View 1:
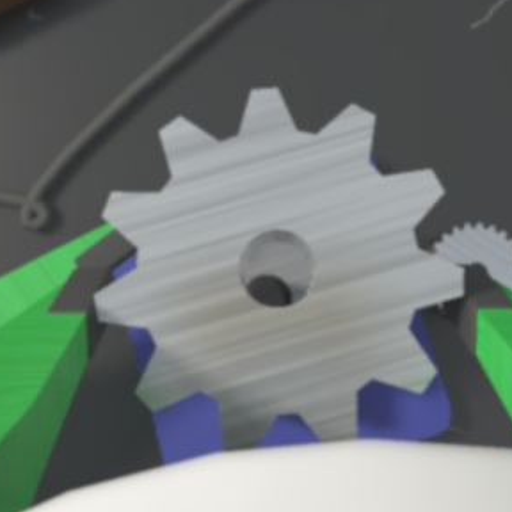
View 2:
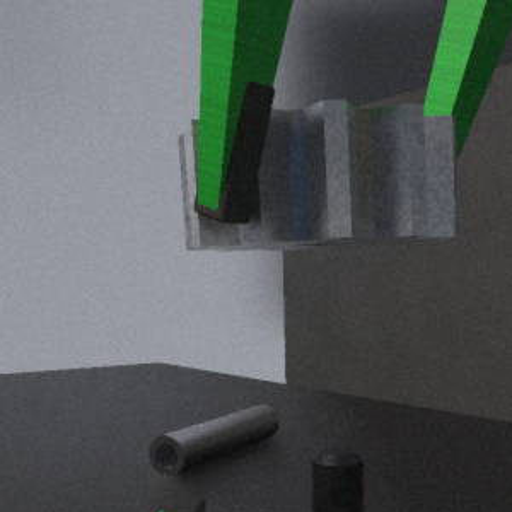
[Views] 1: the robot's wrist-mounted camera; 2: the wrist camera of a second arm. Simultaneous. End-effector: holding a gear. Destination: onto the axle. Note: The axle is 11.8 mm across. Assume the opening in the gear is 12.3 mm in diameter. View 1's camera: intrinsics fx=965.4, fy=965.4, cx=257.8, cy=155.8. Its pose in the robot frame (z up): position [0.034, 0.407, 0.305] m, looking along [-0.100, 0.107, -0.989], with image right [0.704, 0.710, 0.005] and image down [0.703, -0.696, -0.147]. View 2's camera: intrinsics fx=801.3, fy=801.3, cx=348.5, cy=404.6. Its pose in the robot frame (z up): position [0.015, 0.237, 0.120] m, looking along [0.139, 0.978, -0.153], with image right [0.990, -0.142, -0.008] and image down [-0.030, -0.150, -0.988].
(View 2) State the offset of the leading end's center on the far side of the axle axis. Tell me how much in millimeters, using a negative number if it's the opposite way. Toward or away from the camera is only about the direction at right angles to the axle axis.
3.7

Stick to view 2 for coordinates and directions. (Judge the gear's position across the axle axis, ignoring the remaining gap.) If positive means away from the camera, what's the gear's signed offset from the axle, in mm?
+3.7 mm

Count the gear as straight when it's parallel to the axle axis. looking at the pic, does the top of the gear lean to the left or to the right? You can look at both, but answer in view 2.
left

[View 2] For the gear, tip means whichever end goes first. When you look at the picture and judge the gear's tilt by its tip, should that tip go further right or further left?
The tip should go further left.
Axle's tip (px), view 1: x=267, y=300
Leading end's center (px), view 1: x=277, y=275
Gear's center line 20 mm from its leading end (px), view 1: x=277, y=269
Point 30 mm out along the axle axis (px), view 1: x=269, y=300
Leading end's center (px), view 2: x=322, y=244
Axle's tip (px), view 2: x=337, y=451
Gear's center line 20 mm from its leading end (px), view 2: x=318, y=148
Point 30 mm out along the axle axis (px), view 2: x=335, y=314
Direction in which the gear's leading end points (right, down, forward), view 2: [0.04, 0.99, 0.16]
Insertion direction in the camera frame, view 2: [0.01, 0.99, 0.15]
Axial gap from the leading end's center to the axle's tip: 45.0 mm
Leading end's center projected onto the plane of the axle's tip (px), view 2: x=325, y=447
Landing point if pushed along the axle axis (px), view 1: x=272, y=280

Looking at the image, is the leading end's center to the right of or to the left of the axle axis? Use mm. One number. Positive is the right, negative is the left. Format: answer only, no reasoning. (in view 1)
1.3
